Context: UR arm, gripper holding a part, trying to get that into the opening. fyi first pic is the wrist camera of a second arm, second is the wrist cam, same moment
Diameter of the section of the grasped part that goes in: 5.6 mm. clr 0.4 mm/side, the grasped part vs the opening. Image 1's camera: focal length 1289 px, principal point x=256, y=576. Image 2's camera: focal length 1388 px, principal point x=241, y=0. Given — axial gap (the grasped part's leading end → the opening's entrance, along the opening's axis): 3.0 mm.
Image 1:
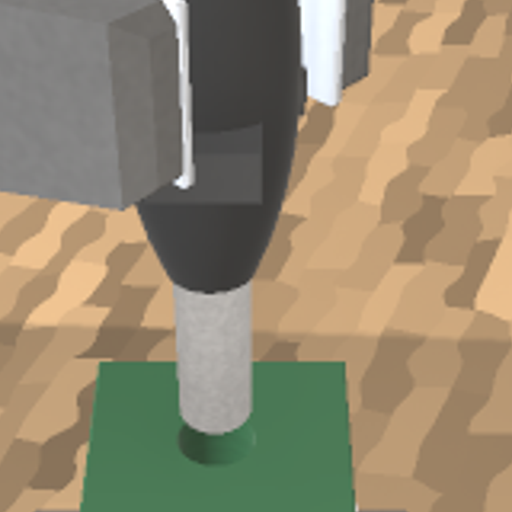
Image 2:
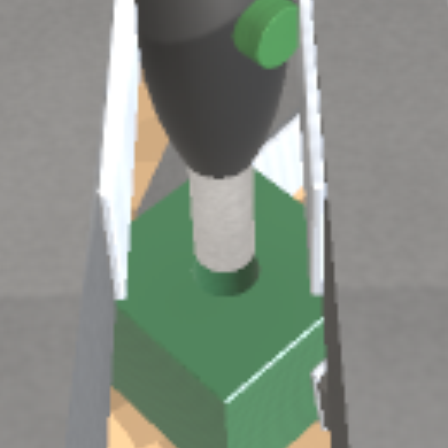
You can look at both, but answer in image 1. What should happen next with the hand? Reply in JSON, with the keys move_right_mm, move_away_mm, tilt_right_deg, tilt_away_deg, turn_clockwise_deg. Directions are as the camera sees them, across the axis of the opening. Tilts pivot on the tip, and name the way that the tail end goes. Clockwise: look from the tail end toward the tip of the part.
{"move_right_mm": 0.0, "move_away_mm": 0.0, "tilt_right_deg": 0, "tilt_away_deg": 0, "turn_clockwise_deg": 0}
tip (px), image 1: x=215, y=410
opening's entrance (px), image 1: x=216, y=438
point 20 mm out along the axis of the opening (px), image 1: x=209, y=222
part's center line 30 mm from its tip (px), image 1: x=204, y=38
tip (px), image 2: x=224, y=249
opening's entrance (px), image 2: x=225, y=269
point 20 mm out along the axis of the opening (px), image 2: x=217, y=121
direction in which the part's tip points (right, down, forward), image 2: [0.03, 0.75, 0.66]
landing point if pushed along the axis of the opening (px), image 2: x=225, y=269
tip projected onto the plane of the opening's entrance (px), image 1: x=216, y=438
